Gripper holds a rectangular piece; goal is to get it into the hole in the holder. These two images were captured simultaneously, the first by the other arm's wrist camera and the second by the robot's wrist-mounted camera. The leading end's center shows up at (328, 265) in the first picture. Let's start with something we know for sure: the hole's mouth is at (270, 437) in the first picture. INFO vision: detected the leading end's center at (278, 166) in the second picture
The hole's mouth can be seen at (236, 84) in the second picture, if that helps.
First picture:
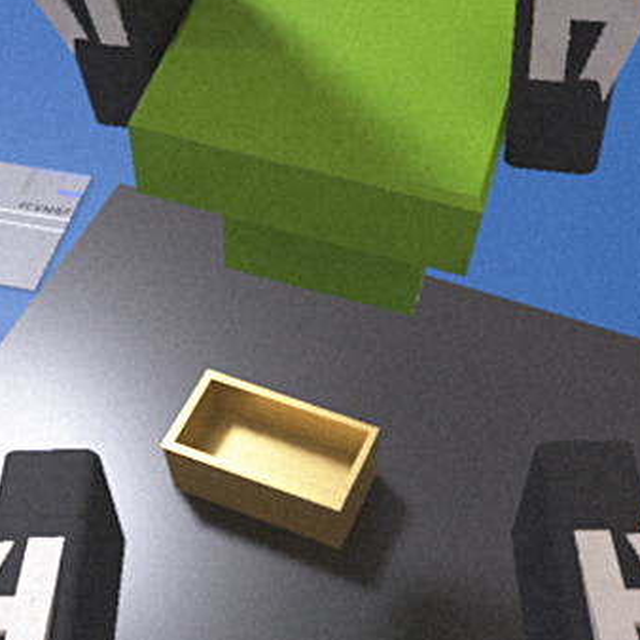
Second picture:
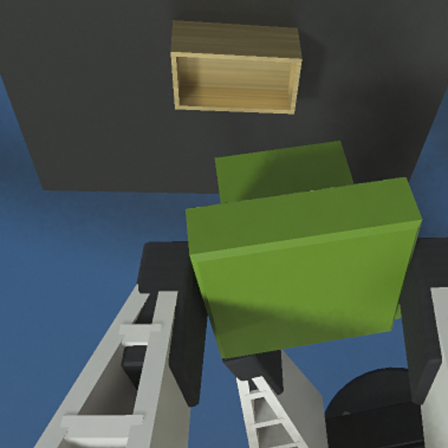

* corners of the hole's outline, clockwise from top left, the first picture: (211, 377), (370, 431), (335, 502), (171, 442)
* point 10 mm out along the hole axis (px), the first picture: (267, 405)
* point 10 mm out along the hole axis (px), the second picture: (237, 107)
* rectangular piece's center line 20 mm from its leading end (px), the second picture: (293, 231)
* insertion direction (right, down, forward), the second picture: [-0.08, -0.83, 0.55]
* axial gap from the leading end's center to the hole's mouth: 40.3 mm
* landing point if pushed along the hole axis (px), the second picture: (269, 62)
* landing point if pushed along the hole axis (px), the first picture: (331, 419)

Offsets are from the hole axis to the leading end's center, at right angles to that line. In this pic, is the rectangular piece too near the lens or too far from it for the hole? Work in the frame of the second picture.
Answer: Too near

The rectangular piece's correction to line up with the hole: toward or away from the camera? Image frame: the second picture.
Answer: Away

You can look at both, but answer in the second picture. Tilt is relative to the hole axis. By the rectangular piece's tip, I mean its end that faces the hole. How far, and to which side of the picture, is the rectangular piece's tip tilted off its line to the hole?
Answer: 5° to the left

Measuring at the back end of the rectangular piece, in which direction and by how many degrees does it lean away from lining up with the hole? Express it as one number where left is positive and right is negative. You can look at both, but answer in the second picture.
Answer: -5°

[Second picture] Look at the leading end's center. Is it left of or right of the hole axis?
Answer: right

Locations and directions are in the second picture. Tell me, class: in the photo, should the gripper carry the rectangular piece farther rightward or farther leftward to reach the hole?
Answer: It should carry it farther leftward.

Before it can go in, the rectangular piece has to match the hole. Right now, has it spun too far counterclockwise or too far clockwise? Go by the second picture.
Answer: counterclockwise

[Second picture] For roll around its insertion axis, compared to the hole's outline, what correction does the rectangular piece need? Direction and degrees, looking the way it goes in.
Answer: Clockwise 8°

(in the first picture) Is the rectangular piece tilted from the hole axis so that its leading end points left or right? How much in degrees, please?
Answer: 5° left
